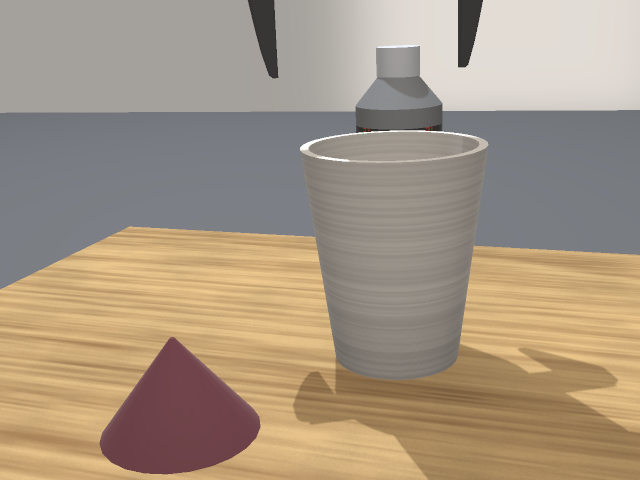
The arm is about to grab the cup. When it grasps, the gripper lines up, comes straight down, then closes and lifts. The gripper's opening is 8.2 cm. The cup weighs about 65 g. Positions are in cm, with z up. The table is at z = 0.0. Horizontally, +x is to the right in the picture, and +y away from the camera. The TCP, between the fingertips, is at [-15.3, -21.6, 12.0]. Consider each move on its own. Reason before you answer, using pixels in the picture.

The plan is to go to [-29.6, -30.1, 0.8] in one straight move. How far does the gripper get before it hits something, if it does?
Path of the gripper's tip: [370, 72] to [13, 403]
Height above the table: 12.0 cm to 0.8 cm
After 9.1 cm, a finger hits the cup at [318, 202].
Answer: About 9.1 cm

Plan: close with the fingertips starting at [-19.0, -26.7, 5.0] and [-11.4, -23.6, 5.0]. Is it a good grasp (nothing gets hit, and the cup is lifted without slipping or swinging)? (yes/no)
Open fingertips: [289, 261] and [464, 233]
Their height above the table: 5.0 cm
Way in: a finger hits the cup at [468, 136].
Answer: no
